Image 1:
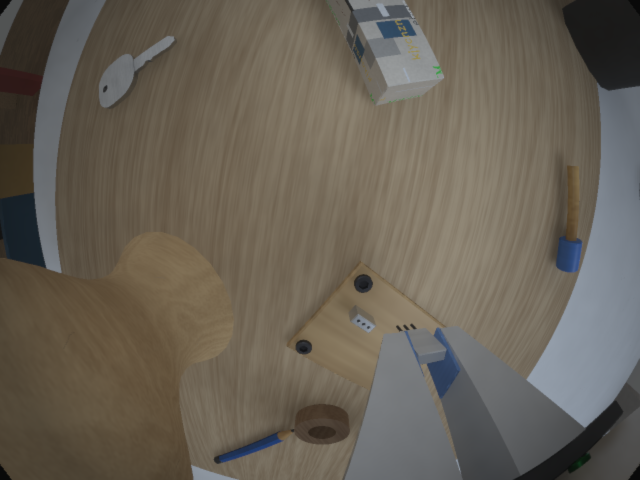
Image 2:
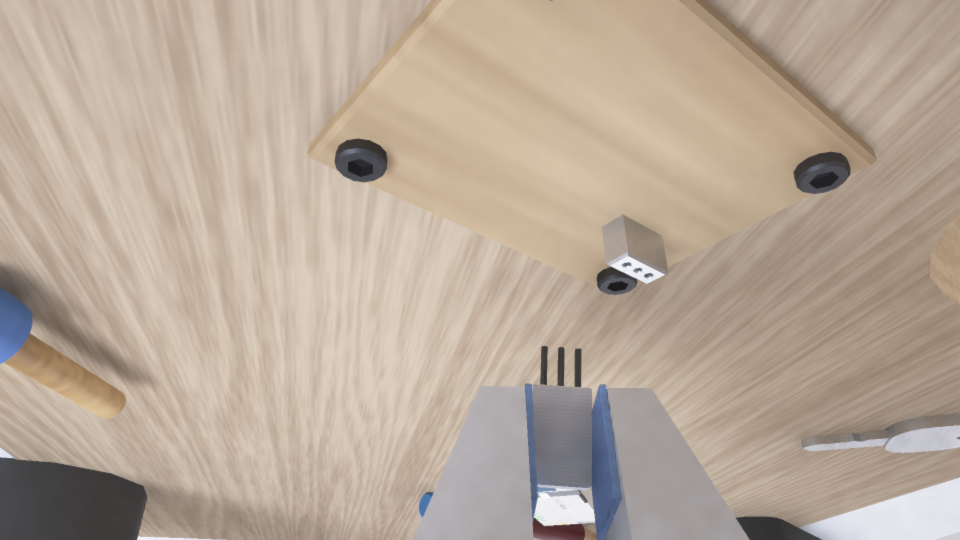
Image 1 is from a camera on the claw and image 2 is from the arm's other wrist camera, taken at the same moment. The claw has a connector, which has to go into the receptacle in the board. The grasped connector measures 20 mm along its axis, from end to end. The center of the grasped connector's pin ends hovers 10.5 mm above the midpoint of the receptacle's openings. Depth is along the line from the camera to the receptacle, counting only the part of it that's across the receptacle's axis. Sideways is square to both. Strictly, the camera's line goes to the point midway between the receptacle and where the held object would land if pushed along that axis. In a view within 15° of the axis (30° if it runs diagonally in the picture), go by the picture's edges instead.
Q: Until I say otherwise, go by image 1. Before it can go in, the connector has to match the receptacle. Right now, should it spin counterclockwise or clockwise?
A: clockwise
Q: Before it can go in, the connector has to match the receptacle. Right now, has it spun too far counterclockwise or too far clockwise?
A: counterclockwise
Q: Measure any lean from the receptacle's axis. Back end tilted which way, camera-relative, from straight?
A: Toward the camera.
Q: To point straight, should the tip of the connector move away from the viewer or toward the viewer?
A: toward
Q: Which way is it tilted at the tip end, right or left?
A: left
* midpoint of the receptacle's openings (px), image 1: (363, 324)
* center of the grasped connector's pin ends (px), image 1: (404, 325)
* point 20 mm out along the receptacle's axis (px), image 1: (373, 360)
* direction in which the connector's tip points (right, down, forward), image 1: [-0.06, -0.11, 0.99]
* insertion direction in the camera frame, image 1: [0.01, -0.23, 0.97]
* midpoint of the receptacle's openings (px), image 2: (637, 270)
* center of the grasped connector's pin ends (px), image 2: (561, 348)
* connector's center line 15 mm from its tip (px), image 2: (559, 448)
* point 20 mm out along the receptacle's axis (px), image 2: (655, 394)
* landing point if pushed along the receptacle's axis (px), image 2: (557, 287)
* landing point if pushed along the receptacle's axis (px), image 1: (396, 310)
